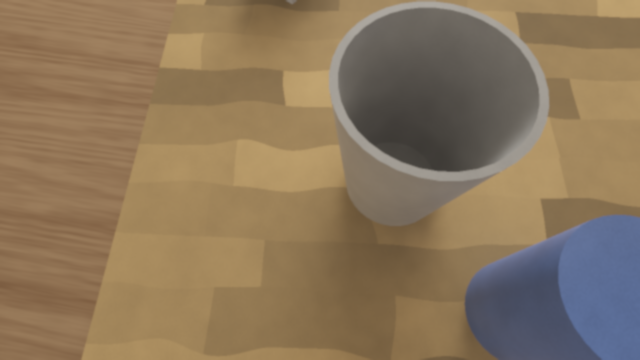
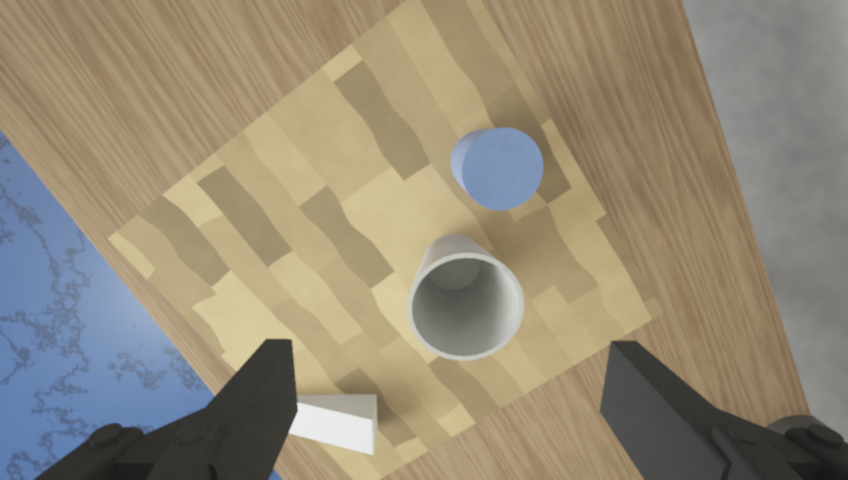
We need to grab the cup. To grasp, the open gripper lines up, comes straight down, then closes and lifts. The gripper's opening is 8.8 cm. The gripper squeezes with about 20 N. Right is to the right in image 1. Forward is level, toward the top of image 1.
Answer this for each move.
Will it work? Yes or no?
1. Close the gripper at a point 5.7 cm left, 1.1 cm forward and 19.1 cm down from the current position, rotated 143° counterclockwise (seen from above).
Yes
